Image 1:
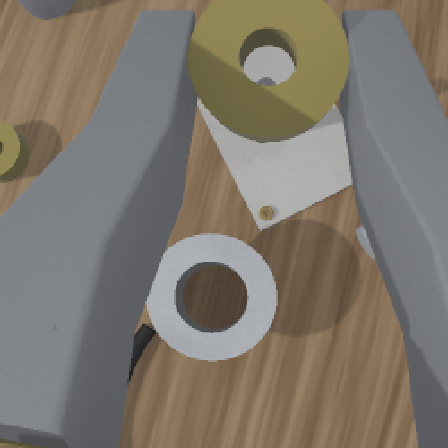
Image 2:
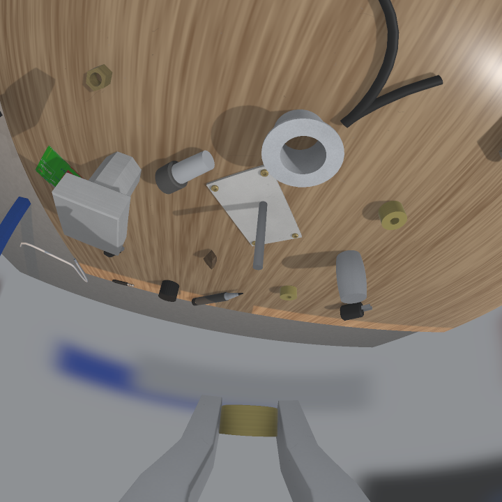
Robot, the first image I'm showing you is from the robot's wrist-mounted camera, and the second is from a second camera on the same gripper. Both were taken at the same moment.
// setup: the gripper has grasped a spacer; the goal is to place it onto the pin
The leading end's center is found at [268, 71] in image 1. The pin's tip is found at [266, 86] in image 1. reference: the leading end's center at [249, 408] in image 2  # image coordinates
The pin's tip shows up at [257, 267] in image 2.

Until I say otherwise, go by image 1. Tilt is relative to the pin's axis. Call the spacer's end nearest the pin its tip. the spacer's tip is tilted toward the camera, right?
no
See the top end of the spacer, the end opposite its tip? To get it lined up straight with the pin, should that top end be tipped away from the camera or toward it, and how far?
Away from the camera, 11.6 degrees.
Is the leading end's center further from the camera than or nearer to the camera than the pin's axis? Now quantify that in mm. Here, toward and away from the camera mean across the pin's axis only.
Nearer, 30.0 mm
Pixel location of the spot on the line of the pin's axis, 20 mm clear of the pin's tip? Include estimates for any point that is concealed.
[267, 64]
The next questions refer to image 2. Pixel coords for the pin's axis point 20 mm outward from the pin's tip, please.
[255, 293]
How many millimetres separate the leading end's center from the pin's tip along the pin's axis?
90.8 mm
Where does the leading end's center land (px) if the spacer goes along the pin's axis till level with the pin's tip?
[264, 243]
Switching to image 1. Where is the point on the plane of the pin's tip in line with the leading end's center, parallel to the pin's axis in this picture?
[260, 173]
